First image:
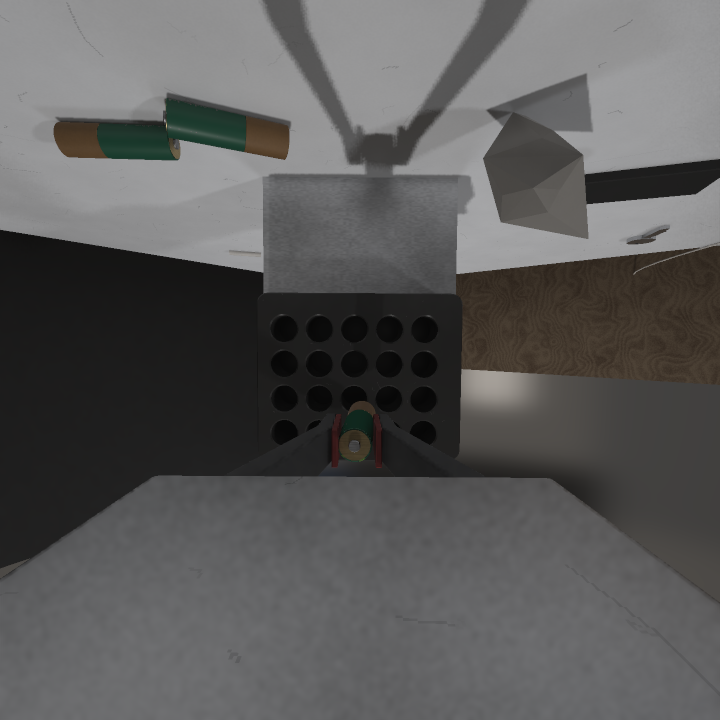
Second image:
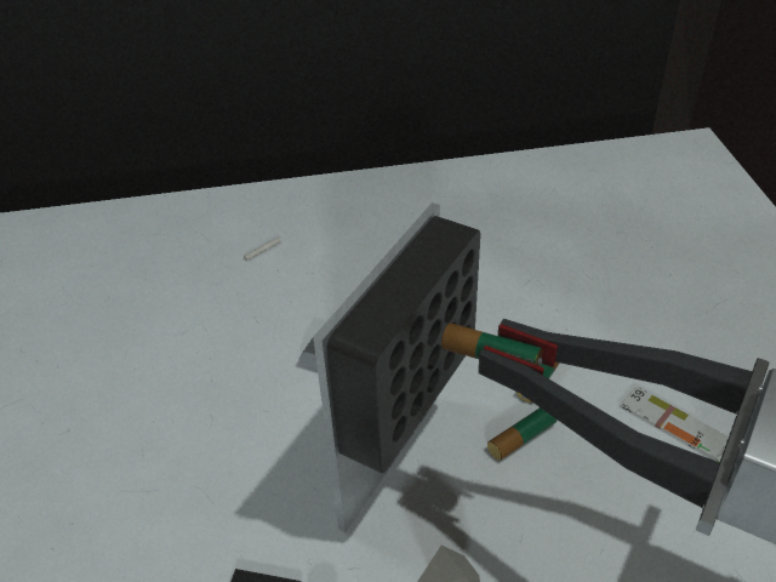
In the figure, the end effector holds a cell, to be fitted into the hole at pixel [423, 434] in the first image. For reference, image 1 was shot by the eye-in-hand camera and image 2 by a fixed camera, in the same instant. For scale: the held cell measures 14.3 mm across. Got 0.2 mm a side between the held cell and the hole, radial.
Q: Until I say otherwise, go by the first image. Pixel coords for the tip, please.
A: [362, 413]

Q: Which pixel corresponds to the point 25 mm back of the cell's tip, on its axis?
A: [358, 427]

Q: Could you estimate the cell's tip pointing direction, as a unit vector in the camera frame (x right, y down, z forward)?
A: [0.07, -0.12, 0.99]

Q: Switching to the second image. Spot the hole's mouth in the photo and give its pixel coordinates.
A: [397, 355]

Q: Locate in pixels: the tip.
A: [446, 335]

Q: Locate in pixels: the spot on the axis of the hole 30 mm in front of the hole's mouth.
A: [452, 377]

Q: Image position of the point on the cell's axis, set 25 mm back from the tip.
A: [491, 348]

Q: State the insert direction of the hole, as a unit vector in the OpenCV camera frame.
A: [-0.86, -0.33, 0.39]

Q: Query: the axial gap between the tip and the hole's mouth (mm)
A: 9.3

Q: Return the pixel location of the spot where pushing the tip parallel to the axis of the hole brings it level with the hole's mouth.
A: [430, 329]

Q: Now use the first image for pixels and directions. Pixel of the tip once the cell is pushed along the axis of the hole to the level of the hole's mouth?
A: [362, 410]

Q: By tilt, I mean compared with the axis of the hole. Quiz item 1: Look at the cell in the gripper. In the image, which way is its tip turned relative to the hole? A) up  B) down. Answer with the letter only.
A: A

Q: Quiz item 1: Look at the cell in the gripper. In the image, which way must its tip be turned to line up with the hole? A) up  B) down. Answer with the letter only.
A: B

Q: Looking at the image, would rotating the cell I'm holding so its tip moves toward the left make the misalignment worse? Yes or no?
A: No

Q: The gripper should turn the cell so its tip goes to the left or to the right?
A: So the tip goes to the left.

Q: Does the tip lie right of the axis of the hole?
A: No

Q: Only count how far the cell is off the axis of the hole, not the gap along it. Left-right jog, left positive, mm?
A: -34.3 mm

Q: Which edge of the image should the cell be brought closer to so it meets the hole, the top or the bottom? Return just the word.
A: bottom

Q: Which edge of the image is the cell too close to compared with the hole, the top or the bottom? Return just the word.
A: top

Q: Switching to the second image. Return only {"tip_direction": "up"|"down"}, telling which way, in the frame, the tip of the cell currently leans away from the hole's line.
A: {"tip_direction": "down"}

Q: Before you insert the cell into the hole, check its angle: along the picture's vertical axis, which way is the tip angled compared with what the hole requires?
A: Down

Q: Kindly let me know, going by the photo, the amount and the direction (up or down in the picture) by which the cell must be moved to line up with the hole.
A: Down, 18.1 mm

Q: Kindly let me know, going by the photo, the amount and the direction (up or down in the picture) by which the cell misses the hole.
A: Up, 18.1 mm
